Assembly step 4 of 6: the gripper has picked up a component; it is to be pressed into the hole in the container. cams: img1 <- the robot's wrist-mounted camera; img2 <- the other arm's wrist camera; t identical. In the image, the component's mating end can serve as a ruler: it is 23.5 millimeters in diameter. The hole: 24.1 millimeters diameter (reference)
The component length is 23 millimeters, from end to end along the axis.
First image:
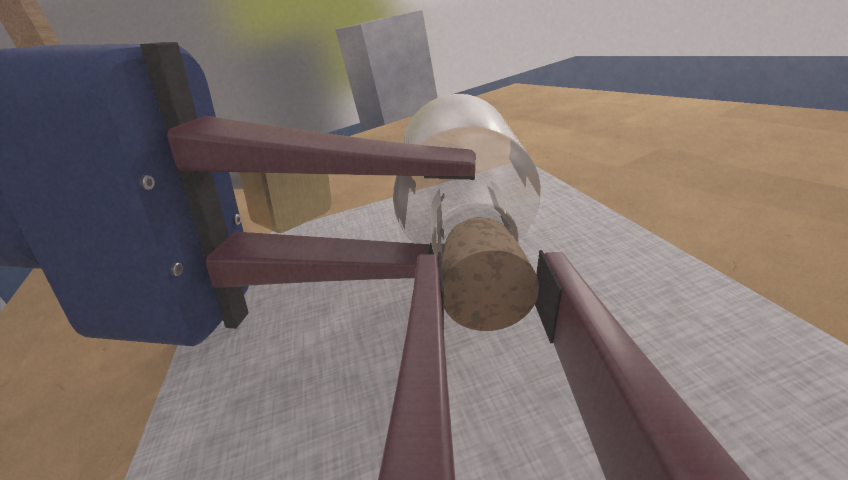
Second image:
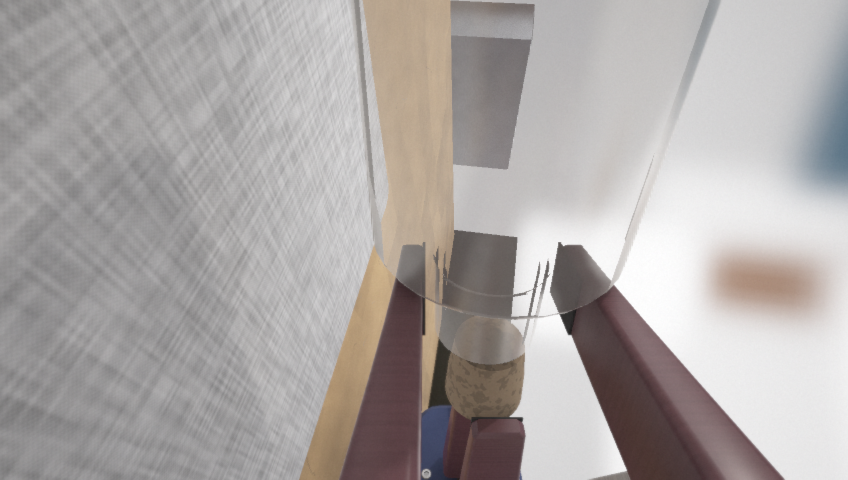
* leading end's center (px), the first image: (478, 247)
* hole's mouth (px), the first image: (475, 241)
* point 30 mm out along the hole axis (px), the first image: (486, 298)
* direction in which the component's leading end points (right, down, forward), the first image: [-0.01, -0.46, 0.89]
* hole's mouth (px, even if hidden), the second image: (483, 323)
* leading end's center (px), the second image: (489, 341)
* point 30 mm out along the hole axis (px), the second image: (476, 386)
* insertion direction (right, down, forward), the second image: [0.00, -0.81, -0.59]
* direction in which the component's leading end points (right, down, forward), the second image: [0.00, -0.80, -0.60]
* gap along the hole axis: 7.6 mm
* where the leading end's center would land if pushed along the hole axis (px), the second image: (492, 323)
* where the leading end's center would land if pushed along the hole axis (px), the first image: (475, 235)

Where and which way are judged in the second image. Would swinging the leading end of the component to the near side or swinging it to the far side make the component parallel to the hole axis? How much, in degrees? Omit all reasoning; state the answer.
far side, 1 degree

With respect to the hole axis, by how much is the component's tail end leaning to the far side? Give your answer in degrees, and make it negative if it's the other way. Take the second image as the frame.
+1

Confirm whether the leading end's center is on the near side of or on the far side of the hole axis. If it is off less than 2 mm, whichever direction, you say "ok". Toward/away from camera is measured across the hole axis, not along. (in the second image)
ok

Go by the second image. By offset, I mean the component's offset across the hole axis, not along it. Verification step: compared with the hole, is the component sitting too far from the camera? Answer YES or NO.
YES

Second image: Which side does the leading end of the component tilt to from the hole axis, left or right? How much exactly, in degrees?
0 degrees

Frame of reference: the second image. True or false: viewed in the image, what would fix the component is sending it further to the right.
False

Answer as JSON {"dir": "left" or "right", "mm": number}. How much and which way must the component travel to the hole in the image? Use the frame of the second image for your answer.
{"dir": "left", "mm": 2.2}

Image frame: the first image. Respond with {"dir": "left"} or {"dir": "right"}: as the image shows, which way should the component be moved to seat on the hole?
{"dir": "left"}
